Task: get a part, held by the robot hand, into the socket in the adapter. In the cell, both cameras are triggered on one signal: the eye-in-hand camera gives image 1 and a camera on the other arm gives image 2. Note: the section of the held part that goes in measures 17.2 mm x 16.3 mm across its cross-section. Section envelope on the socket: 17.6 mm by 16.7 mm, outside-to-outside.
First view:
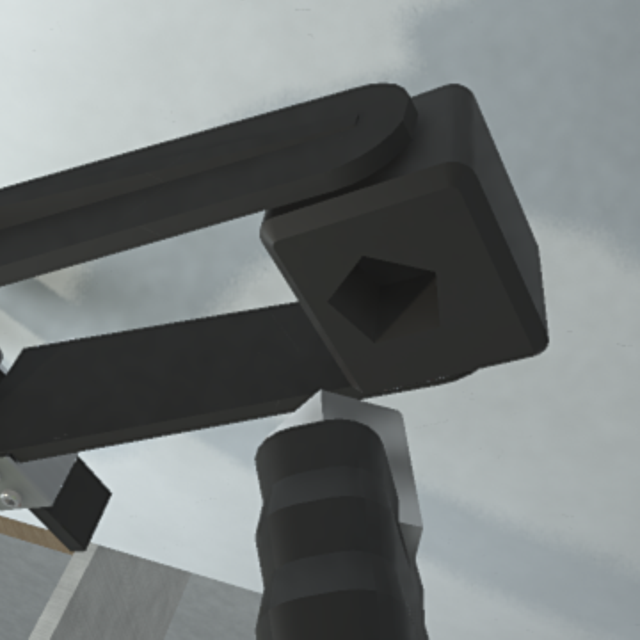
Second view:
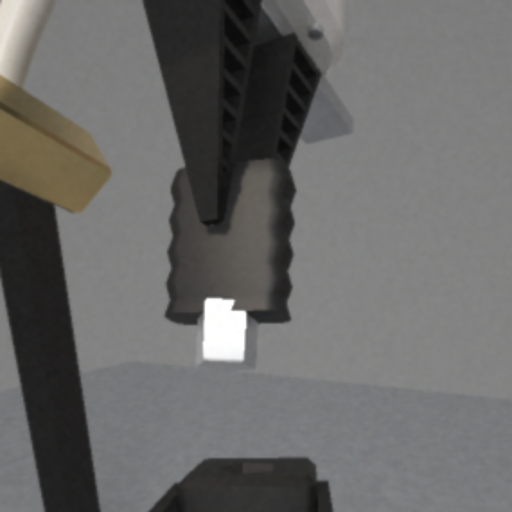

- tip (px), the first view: [336, 438]
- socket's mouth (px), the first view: [387, 300]
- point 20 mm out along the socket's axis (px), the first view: [377, 401]
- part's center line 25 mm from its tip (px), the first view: [355, 632]
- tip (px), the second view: [225, 366]
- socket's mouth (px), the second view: [248, 467]
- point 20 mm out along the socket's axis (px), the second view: [245, 400]
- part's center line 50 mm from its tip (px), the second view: [232, 192]
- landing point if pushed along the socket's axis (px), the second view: [229, 469]
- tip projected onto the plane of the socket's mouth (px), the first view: [358, 280]
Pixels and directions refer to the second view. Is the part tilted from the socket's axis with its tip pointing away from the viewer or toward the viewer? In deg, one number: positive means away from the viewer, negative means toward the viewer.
-10
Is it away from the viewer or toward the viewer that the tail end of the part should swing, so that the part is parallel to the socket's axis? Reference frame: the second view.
toward
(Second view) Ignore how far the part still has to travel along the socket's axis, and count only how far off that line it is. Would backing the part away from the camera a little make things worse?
No
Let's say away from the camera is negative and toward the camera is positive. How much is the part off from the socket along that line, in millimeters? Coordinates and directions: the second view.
+2 mm
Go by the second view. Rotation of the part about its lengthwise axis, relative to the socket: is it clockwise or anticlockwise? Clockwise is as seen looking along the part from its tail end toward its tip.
clockwise
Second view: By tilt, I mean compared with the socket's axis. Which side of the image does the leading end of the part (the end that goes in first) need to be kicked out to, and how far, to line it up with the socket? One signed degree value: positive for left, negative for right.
-4°
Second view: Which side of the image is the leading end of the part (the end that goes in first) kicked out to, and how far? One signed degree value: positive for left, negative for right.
4°
